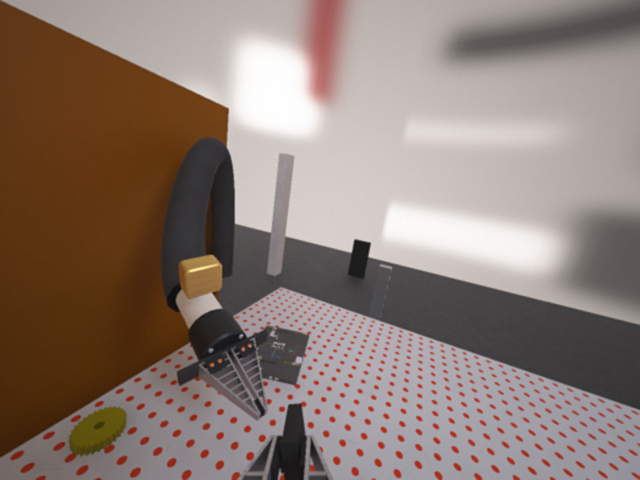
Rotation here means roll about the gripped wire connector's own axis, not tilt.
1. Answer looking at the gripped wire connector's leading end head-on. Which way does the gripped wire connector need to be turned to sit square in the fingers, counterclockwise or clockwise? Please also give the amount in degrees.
Counterclockwise, 6°

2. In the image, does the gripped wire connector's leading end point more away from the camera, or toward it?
Away

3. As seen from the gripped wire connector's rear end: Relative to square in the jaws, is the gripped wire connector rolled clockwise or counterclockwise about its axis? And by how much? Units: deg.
Counterclockwise, 6°

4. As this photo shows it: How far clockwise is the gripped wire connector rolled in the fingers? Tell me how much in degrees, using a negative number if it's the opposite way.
-6

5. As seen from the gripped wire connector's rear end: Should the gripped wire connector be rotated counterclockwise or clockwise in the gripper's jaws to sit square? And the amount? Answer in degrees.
Clockwise, 6°
